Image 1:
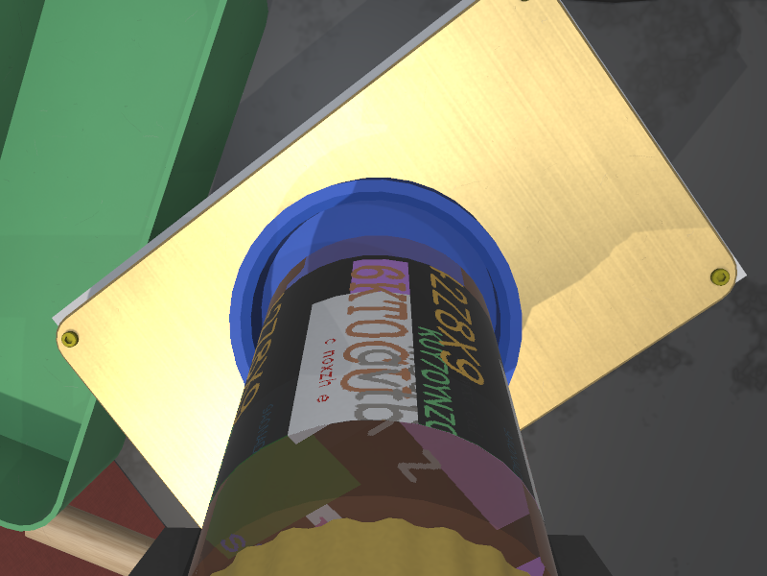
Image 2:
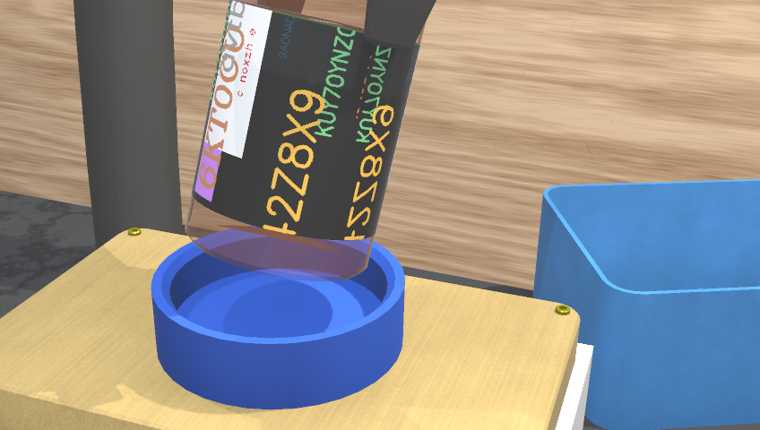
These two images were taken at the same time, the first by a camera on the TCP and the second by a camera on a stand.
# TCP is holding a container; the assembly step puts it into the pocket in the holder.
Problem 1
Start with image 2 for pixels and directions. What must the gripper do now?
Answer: Tilt the container's tail end 13° left and 11° toward the camera, pivoting on its leading end. Then slide it straight in.
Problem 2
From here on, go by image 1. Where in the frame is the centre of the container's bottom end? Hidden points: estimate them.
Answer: (377, 335)
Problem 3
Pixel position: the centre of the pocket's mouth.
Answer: (373, 327)
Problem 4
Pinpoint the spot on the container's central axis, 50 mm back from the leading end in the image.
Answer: (374, 500)
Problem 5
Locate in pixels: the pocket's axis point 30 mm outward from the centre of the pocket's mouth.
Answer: (362, 365)
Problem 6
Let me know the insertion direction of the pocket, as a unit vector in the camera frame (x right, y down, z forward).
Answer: [0.07, -0.17, 0.98]
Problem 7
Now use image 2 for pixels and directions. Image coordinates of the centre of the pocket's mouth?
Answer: (279, 276)
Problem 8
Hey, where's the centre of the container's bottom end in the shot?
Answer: (276, 251)
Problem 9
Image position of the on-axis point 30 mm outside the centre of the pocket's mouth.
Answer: (276, 172)
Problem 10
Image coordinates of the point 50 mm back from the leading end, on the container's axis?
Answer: (316, 66)
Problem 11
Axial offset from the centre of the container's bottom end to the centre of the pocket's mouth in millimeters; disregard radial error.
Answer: 6.8 mm
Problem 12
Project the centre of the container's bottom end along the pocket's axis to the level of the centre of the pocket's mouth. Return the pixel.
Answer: (276, 274)
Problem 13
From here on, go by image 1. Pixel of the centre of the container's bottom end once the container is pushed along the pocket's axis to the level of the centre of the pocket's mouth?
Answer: (379, 327)
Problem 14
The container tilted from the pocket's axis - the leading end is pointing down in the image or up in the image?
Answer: Up
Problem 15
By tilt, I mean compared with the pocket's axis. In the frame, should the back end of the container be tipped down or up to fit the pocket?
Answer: up
